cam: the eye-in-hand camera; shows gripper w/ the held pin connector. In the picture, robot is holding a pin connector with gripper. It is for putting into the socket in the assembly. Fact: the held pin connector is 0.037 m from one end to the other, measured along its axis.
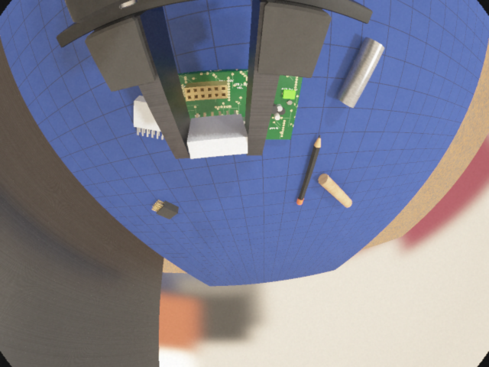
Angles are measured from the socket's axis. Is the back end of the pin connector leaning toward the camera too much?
Yes
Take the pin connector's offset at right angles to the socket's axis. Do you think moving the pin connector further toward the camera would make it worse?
No
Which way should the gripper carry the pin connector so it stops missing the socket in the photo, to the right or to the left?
It should carry it to the left.
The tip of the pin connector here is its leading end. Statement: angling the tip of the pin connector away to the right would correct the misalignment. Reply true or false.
true
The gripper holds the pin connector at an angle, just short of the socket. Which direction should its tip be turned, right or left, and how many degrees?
Right, 4 degrees
